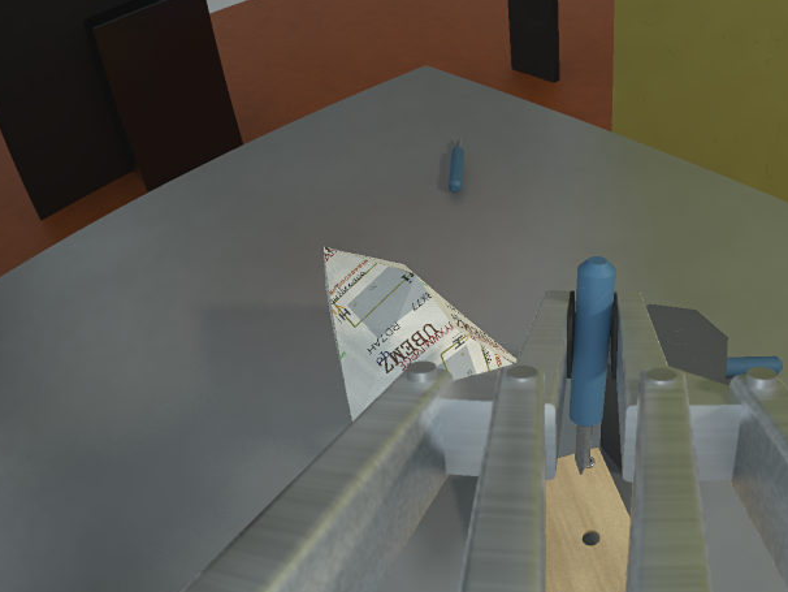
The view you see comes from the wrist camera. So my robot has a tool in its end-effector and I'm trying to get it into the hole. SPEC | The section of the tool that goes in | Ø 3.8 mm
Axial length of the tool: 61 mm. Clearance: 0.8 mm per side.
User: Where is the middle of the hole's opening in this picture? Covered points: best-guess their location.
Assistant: (590,537)

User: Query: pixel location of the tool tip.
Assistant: (580,474)

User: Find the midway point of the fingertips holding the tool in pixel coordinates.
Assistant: (592,319)

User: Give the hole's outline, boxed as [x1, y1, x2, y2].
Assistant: [581, 530, 599, 545]

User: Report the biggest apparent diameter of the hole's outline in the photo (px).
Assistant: 18 px

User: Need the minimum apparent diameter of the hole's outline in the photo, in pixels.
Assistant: 15 px

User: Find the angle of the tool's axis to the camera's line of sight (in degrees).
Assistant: 44.5°

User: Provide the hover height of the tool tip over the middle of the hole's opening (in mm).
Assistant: 39 mm

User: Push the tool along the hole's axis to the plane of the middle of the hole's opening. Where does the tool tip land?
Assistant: (580,538)

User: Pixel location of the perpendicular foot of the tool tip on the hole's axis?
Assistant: (593,473)

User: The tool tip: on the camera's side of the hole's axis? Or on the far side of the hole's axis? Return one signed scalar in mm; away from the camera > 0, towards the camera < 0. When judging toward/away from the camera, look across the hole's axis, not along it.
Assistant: 0

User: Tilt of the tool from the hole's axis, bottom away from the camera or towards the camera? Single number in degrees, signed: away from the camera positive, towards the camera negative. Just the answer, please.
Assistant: -13.3

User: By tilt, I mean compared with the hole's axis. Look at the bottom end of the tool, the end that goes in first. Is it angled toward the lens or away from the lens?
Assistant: toward

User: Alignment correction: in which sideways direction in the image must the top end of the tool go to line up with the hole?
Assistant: Left

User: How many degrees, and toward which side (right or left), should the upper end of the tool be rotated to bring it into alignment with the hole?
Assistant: 2.8° to the left

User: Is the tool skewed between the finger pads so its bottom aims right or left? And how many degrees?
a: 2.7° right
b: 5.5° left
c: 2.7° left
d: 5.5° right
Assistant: c
